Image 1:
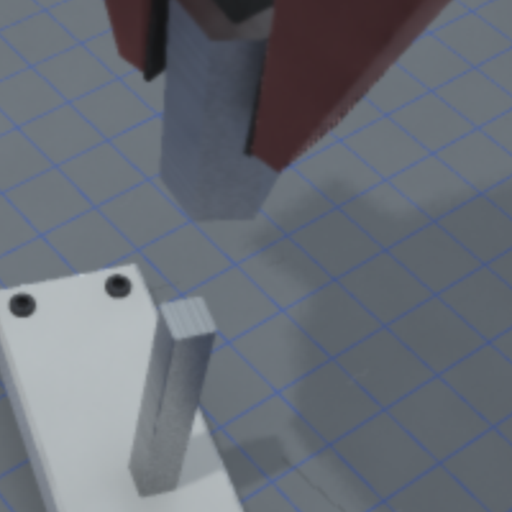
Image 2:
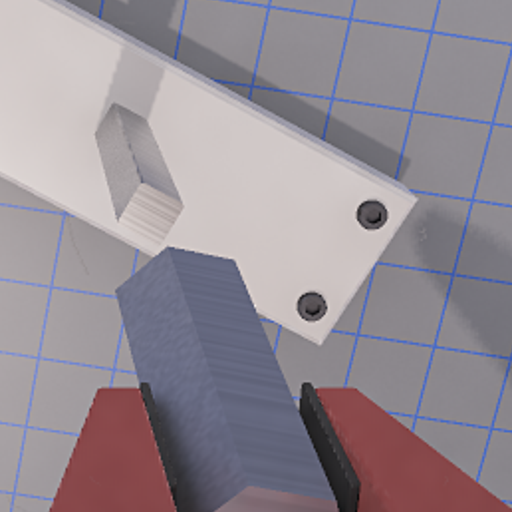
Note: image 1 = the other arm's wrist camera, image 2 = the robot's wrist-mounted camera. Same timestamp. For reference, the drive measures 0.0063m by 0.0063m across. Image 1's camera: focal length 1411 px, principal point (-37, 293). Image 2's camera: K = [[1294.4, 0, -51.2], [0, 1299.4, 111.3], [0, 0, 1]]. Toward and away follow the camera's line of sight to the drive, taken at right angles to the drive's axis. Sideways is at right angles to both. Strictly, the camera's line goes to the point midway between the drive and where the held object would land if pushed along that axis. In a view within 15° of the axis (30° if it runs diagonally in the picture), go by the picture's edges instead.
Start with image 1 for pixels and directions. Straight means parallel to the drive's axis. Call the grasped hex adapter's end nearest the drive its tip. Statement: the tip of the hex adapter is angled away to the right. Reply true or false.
true
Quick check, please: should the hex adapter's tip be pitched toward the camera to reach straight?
Yes
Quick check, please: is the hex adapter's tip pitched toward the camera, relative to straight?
No
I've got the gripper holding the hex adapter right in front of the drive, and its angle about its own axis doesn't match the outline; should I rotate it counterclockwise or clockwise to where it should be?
Rotate it 14° clockwise.
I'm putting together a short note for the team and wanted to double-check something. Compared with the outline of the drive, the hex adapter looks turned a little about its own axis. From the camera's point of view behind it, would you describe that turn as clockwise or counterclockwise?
Counterclockwise
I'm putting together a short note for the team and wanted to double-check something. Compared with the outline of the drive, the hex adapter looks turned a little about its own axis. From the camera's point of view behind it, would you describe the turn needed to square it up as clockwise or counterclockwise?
Clockwise
